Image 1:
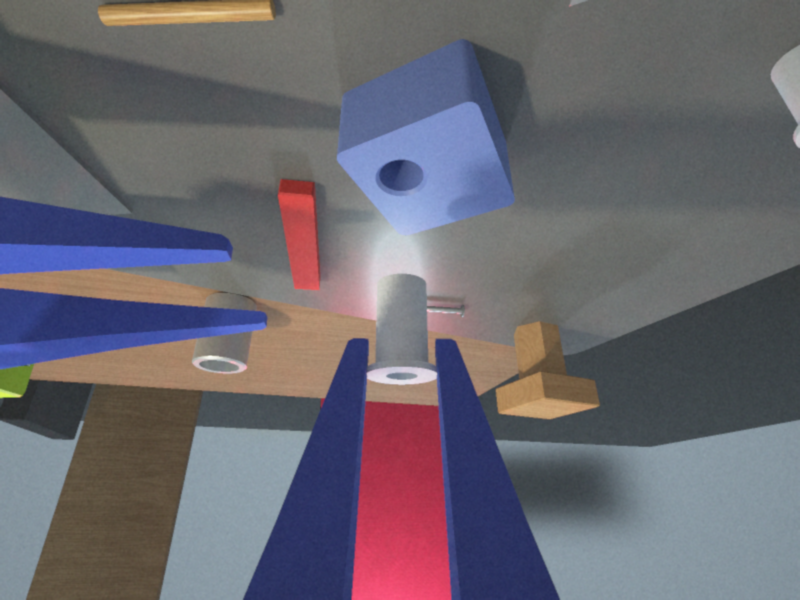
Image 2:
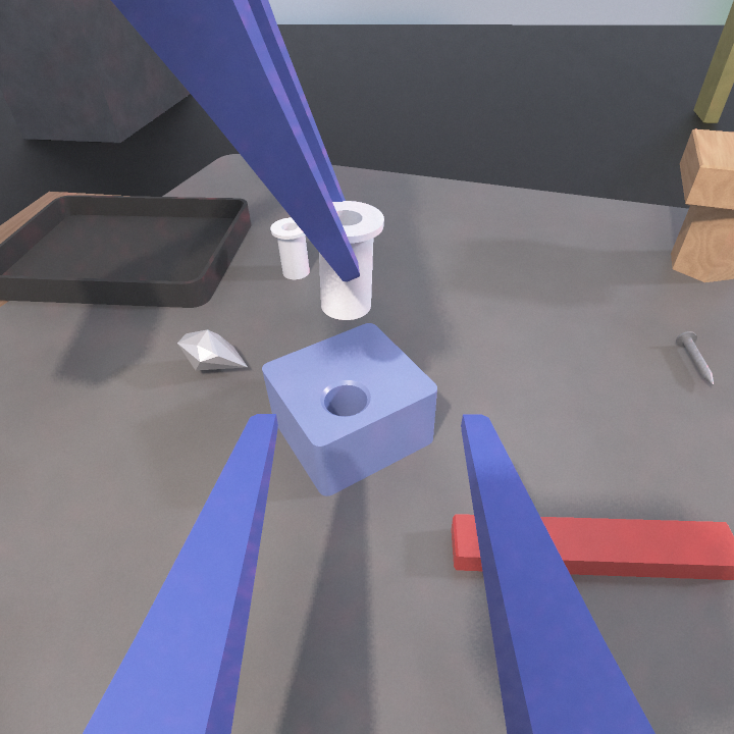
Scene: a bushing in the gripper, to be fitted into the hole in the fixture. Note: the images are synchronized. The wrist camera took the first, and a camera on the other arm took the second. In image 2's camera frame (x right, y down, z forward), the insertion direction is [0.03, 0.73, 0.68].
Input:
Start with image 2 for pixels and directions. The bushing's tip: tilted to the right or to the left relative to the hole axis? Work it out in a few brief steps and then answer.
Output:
Tip at (346, 304)
20 mm back along its center line: (345, 249)
If it were straight, that would be at (342, 249)
The difference has a component of 3.8 px to the right
At about 3.41 px/mm, that's 3.8 / 3.41 = 1.1 mm
Its tail end leans asin(1.1 / 20) = 3° that way, so its tip points to the left
Answer: left
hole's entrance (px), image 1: (401, 178)
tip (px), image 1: (401, 284)
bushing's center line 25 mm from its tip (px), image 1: (401, 360)
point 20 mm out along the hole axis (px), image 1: (401, 223)
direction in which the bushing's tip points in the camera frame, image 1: [0.00, -0.92, 0.40]
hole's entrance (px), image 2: (345, 397)
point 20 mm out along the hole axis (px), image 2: (342, 357)
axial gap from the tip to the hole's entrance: 42.2 mm
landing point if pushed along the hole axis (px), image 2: (352, 397)
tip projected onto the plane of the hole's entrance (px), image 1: (401, 183)
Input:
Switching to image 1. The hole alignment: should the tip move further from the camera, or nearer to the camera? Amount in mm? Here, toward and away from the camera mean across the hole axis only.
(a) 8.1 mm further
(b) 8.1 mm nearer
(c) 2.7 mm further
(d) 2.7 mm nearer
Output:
d
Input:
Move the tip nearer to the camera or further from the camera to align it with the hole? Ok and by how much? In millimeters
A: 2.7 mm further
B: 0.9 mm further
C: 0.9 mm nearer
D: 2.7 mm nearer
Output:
D
